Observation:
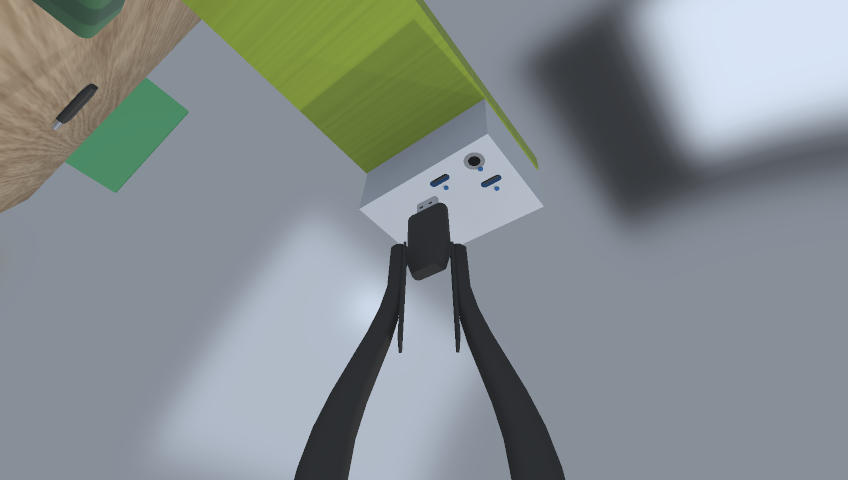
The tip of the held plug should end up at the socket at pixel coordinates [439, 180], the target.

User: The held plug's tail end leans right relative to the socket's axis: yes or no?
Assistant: Yes

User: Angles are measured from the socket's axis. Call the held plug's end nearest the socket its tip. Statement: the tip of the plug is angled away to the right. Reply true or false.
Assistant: false

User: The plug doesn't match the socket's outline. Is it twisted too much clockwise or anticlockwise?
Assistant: clockwise

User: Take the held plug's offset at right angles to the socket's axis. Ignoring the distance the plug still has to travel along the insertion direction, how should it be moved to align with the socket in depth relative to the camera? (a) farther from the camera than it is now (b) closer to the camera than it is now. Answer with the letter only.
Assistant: a

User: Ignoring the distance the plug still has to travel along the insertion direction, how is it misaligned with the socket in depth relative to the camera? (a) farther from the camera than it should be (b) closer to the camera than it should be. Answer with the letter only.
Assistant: b

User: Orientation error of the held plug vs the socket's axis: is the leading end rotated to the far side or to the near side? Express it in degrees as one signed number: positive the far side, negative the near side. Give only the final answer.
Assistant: 7

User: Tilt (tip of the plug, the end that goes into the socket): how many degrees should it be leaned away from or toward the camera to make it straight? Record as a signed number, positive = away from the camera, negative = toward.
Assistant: -7°

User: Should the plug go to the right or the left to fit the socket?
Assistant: It should go to the right.

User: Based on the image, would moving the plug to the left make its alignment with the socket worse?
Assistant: Yes

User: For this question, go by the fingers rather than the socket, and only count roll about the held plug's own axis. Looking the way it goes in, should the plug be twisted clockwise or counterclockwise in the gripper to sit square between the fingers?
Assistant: It should be twisted clockwise in the gripper.

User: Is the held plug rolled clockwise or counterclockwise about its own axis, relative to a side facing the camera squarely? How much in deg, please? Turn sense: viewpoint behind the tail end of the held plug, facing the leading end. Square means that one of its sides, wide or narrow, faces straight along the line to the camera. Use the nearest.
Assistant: Counterclockwise, 30°
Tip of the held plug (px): (427, 202)
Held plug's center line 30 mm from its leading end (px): (428, 260)
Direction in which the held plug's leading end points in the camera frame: [-0.01, -0.64, 0.77]
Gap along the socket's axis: 20.0 mm
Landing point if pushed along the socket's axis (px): (430, 167)
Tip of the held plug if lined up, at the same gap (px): (437, 215)
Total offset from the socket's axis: 7.5 mm
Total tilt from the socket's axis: 7°
